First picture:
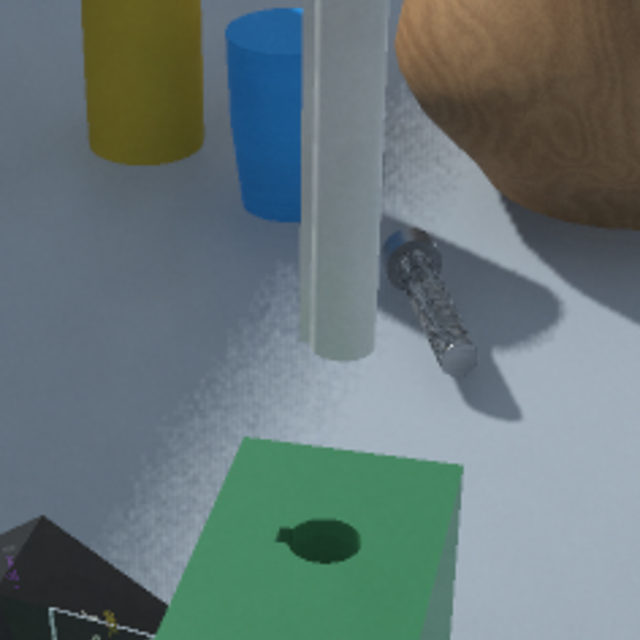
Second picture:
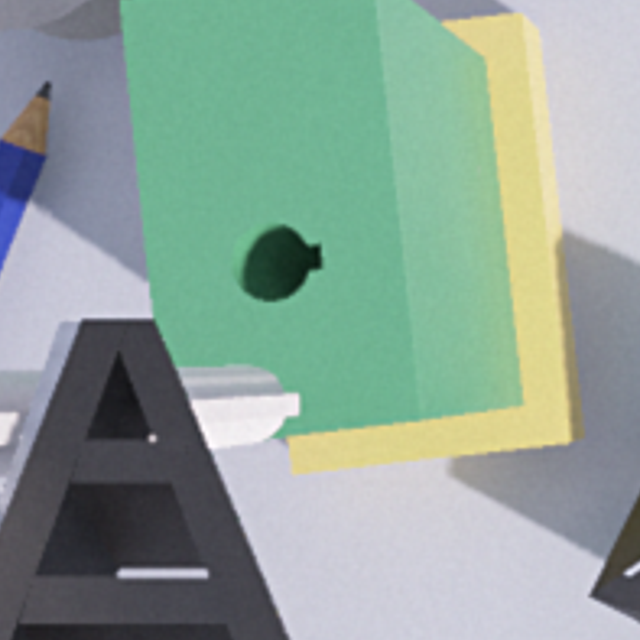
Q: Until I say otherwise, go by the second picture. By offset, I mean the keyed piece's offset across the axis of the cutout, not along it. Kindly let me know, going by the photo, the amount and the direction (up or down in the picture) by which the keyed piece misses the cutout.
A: Down, 13.8 mm

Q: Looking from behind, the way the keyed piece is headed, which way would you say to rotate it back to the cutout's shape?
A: Counterclockwise.

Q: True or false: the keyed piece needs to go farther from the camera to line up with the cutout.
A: True

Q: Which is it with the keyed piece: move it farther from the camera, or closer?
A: Move it farther from the camera, 3.5 mm.

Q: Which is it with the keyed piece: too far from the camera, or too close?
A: Too close to the camera, 3.5 mm.
